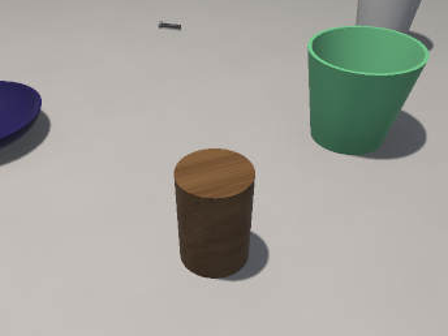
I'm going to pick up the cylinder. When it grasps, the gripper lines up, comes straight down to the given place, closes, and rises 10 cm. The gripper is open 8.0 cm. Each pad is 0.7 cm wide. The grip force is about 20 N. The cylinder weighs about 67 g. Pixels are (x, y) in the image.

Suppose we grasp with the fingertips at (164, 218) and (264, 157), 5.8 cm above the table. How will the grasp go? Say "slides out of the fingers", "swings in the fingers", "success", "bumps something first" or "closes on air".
success
